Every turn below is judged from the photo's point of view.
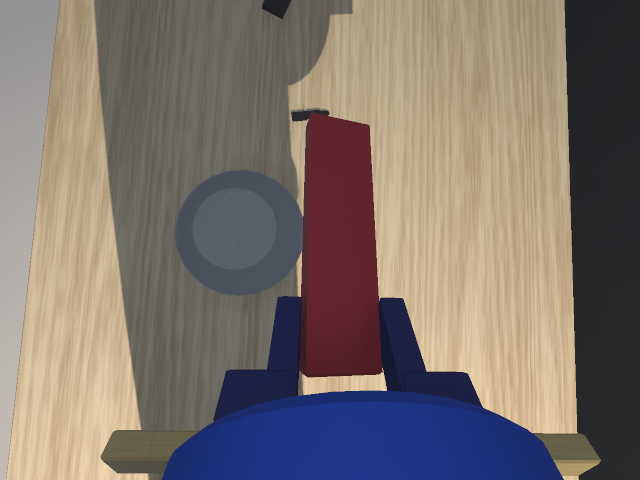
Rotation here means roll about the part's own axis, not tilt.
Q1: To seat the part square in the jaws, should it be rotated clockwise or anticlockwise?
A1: anticlockwise
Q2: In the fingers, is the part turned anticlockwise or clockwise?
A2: clockwise
